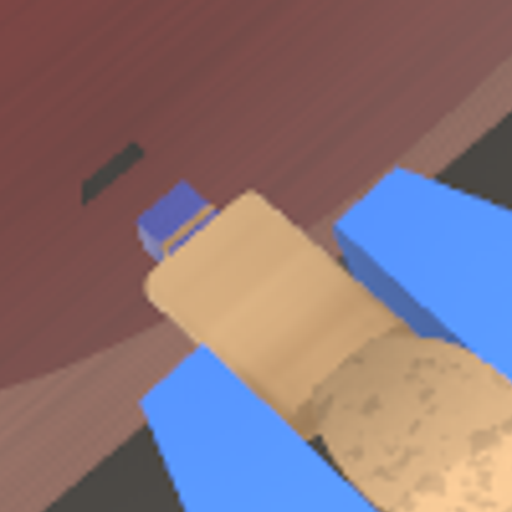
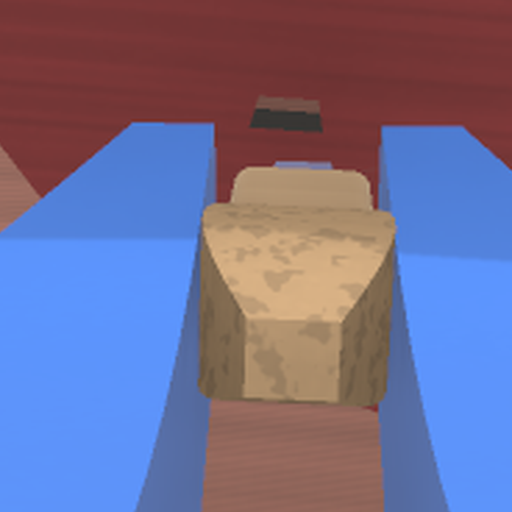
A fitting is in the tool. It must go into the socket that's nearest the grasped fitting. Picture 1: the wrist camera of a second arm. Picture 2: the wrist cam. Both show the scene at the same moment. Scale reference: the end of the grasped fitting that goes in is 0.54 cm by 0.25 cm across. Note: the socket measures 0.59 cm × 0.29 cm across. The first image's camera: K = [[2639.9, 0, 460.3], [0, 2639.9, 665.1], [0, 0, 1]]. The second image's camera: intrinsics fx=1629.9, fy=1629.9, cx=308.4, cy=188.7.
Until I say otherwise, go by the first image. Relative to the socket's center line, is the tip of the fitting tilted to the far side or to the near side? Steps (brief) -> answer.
If it were straight, the fitting would be seen about 66° from end-on
It's seen about 47° from end-on
Its back end leans 66 - 47 = 19° to the near side, so its tip points to the far side
Answer: far side
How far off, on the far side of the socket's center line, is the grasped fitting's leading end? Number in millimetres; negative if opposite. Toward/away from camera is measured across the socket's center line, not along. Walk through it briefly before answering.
The first image: tip at (165, 211), socket at (110, 171)
The second image: tip at (303, 176), socket at (287, 114)
Let g be the gap along the axis, d the offset away from the first image's camera, and s the offset to the right in the first image
s ≈ 0.8 mm
In the first image it looks 4.5 mm out along the axis: 0.91 g + 0.42 d = 4.5
In the second image it looks 4.8 mm out along the axis: 0.5 g + 0.85 d - 0.14 s = 4.8
Solving: g = 3.1 mm, d = 3.9 mm
Answer: 3.9
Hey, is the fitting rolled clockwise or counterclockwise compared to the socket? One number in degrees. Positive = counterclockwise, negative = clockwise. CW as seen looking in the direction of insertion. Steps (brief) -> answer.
Across its tip, its midline runs from (136, 235) to (194, 187)
Matched to the socket, that would run from (136, 234) to (194, 188)
So it's rolled about 2° counterclockwise
Answer: 2
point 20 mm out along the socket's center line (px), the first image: (307, 372)
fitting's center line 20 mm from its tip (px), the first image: (335, 366)
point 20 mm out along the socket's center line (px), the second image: (281, 260)
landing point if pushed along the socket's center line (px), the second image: (303, 156)
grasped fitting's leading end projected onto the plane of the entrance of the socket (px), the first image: (136, 181)
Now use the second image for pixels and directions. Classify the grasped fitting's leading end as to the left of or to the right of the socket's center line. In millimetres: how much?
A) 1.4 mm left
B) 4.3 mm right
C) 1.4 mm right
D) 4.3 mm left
C
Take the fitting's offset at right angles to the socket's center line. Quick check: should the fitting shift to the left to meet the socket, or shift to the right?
It should shift to the left.
